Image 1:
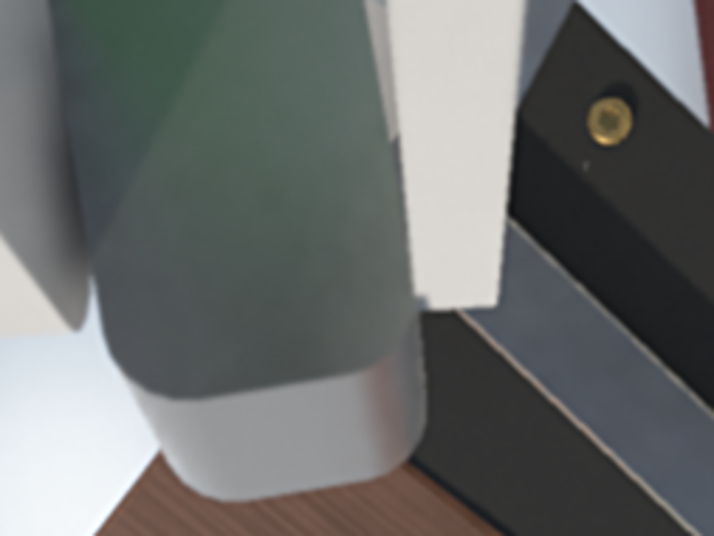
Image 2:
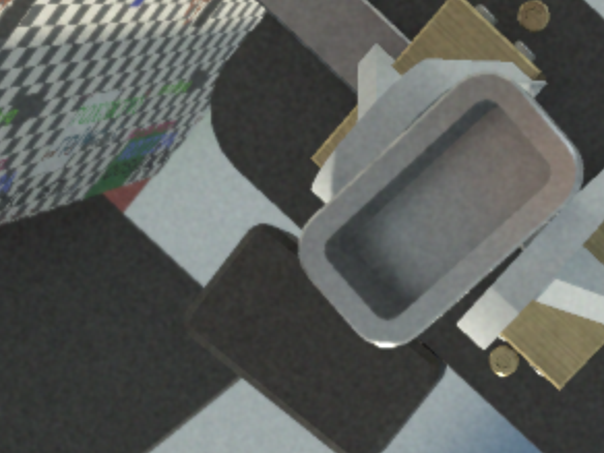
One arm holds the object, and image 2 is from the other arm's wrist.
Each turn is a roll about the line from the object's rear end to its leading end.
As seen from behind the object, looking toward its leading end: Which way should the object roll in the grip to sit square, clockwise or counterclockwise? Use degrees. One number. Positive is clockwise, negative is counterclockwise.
6
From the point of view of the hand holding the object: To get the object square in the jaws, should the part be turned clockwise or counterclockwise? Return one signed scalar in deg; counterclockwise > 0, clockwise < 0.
-6
